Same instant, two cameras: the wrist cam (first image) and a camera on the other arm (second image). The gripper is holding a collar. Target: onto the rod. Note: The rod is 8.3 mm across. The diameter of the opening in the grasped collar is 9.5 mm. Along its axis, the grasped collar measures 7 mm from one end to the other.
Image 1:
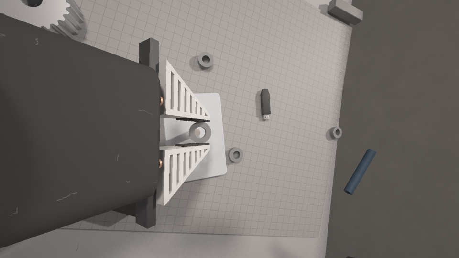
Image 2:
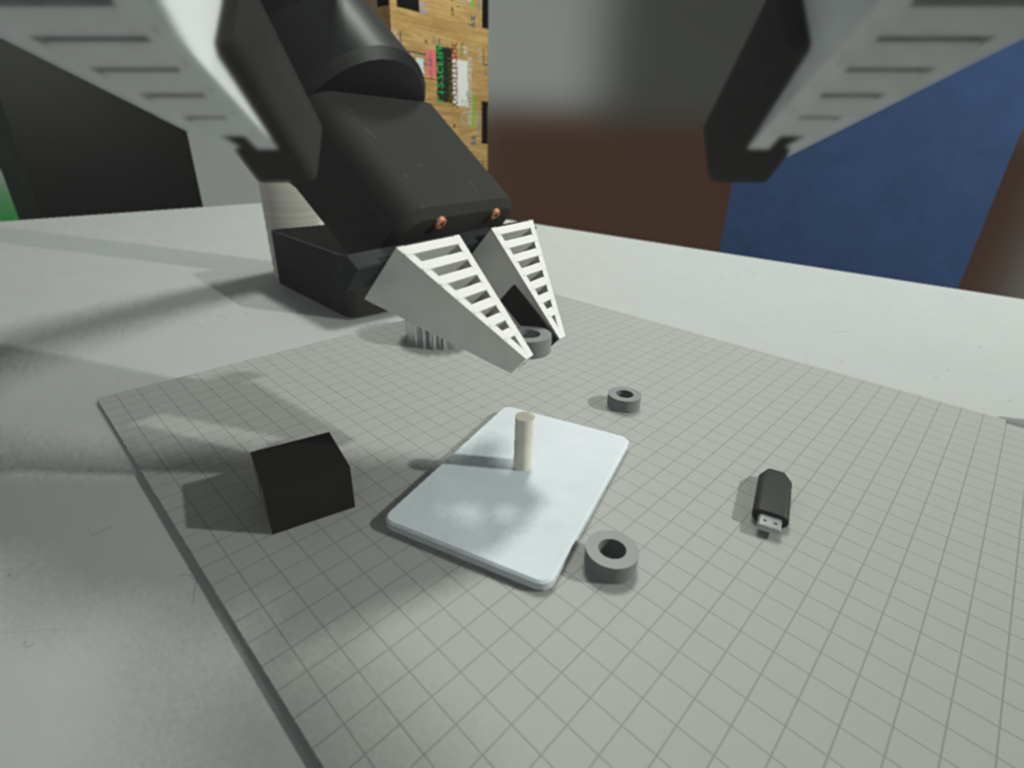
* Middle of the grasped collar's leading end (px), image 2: [527, 350]

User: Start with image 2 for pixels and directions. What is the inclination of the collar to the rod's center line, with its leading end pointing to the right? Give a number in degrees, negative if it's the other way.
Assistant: +1
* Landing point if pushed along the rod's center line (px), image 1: [195, 132]
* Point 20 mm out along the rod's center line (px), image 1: [198, 132]
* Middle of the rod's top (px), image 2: [525, 416]
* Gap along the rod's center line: 2.87 cm
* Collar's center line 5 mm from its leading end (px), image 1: [200, 132]
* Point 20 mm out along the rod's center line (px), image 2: [527, 371]
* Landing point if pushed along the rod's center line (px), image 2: [524, 415]
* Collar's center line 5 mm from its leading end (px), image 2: [527, 338]
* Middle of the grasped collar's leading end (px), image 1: [199, 132]
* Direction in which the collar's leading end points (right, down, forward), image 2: [-0.01, 0.91, 0.42]
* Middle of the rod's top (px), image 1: [196, 132]

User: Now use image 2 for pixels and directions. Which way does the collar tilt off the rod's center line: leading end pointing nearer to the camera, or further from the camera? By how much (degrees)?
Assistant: 0 degrees

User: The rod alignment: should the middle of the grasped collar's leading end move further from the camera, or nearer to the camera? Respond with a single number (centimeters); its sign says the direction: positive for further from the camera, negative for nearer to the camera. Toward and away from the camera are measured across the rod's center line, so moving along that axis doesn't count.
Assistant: -0.07

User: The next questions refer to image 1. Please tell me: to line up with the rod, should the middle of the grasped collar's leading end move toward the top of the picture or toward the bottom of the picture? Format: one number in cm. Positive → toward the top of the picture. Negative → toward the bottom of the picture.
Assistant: -0.05

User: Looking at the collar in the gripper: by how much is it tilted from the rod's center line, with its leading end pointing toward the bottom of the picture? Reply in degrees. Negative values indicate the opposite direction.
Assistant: 0
